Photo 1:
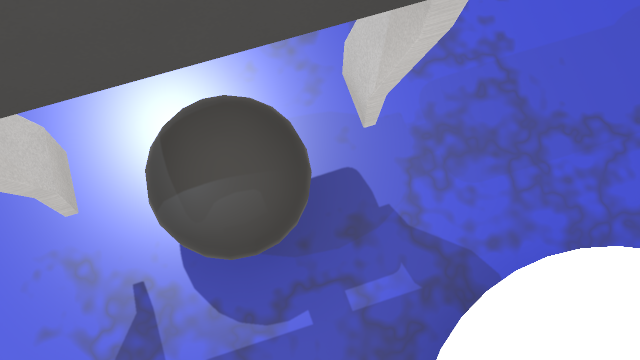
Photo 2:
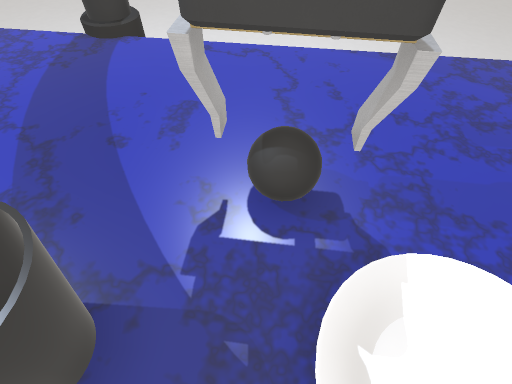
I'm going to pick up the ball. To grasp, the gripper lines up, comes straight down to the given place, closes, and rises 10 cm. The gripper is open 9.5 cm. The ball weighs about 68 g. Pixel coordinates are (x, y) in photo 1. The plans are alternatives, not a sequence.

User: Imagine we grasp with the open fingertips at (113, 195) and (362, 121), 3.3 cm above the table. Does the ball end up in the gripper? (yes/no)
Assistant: yes

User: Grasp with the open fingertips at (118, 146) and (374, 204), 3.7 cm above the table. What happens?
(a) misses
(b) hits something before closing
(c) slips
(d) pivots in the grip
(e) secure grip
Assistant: e

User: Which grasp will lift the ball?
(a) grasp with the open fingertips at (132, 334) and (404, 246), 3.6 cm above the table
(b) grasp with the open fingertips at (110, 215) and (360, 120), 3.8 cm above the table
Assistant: (b)

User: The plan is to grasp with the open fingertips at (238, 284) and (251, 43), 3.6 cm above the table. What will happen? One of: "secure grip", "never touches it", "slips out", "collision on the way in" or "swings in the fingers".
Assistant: secure grip

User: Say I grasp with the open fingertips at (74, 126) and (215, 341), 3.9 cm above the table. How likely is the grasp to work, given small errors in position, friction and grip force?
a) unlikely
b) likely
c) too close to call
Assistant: a

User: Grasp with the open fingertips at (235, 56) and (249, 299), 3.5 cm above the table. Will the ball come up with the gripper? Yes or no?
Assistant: Yes
